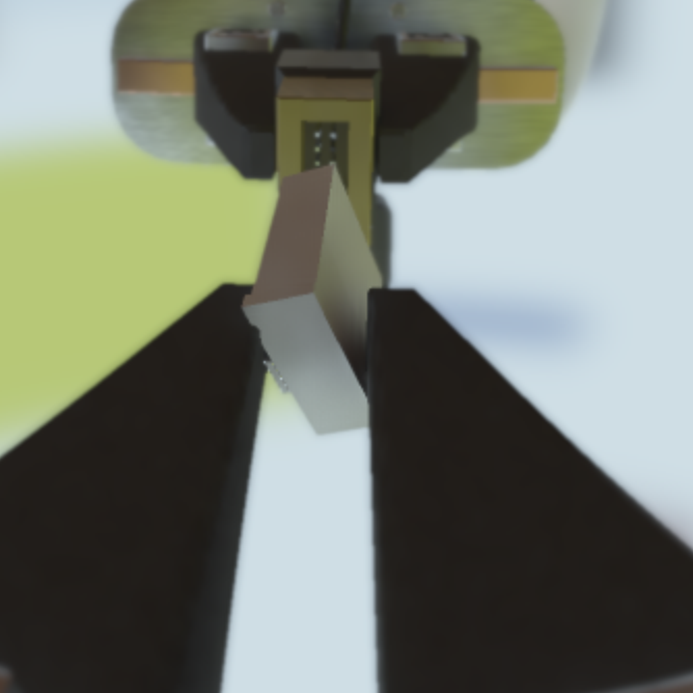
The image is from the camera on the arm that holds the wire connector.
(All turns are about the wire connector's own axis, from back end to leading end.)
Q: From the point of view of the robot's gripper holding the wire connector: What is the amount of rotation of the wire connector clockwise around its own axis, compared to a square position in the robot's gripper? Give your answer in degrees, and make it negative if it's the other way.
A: -20.1
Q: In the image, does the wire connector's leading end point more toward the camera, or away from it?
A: Away
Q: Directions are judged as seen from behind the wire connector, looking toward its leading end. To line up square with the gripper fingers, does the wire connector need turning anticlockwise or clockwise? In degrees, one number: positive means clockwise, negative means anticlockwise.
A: 20.1
